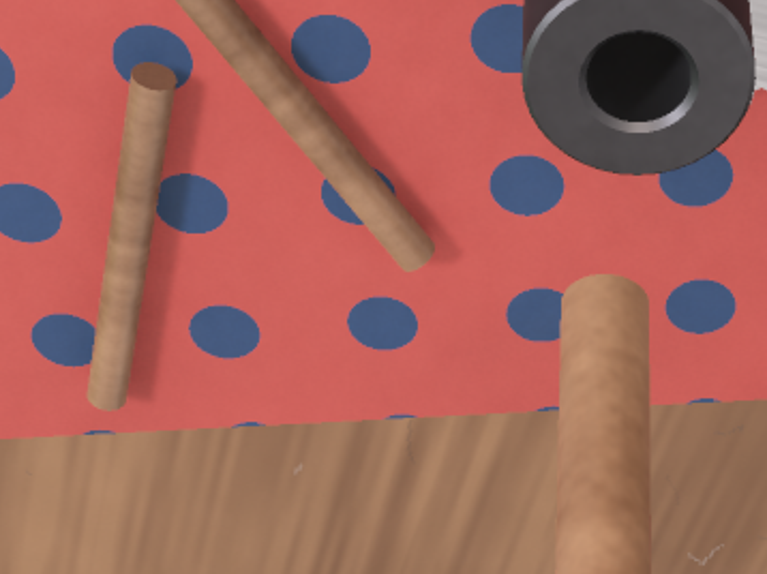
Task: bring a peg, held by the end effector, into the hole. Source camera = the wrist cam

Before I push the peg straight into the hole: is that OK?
Not yet. Swing the peg's back end 8.2 degrees towards the camera, pivoting on its leading end. Shift the peg 2.9 mm right and 17.0 mm towards the camera. Then slide it straight in.
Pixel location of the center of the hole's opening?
(638, 82)
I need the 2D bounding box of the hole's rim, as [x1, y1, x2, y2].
[586, 37, 691, 126]
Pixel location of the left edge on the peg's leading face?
(561, 304)
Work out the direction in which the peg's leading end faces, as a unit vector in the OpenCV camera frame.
[0.00, -0.85, 0.52]
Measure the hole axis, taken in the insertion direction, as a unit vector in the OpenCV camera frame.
[-0.02, -0.77, 0.64]
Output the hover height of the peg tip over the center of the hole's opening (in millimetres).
3.7 mm
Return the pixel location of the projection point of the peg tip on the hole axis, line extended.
(640, 114)
